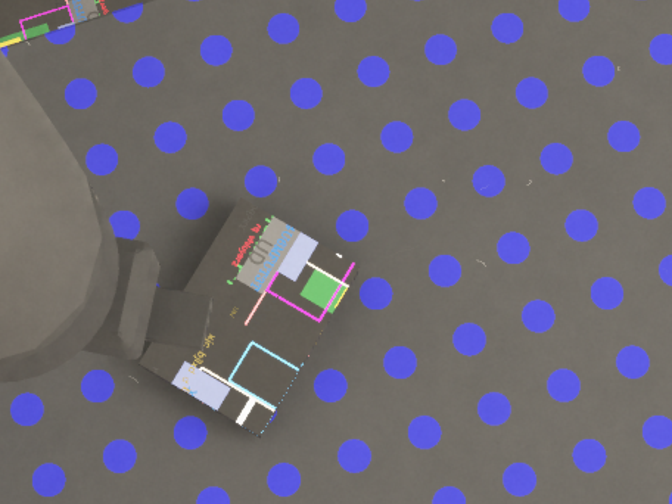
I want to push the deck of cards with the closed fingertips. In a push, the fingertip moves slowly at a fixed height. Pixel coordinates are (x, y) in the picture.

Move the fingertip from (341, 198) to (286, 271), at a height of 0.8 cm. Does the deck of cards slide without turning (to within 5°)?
Yes
